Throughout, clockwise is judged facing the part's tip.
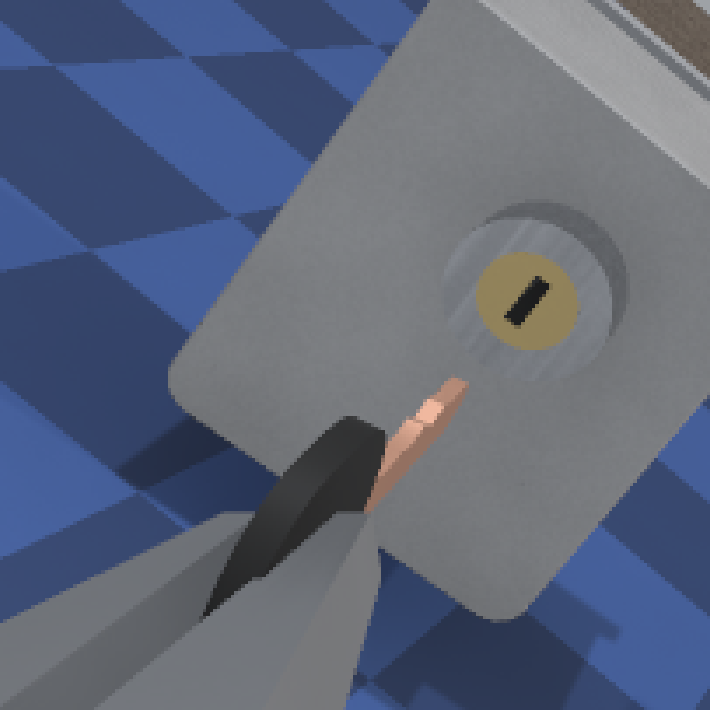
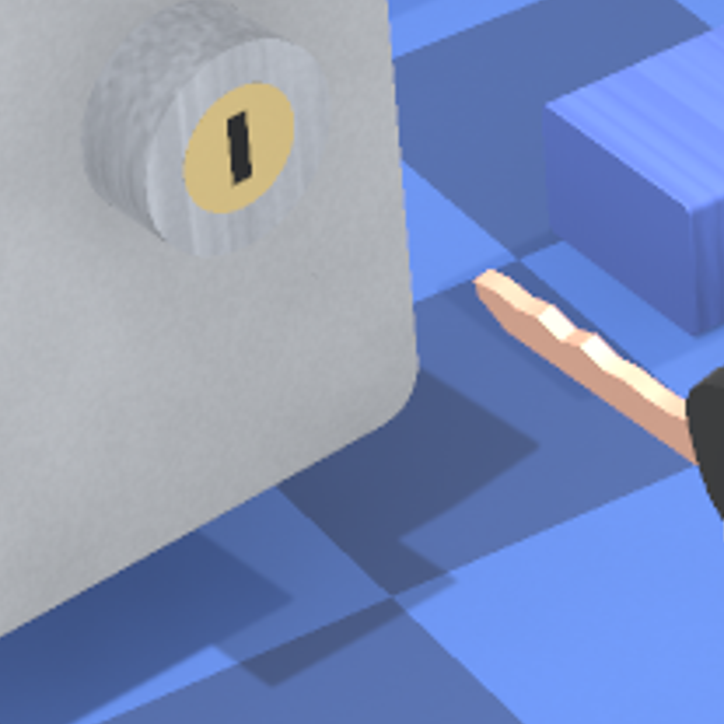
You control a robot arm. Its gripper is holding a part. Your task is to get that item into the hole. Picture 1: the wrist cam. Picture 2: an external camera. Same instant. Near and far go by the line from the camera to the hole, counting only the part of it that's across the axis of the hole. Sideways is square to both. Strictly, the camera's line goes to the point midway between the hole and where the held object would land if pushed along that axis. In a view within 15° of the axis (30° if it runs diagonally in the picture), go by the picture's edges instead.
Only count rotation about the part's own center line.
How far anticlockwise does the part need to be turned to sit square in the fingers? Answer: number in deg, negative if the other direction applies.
-28

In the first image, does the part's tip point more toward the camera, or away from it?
away
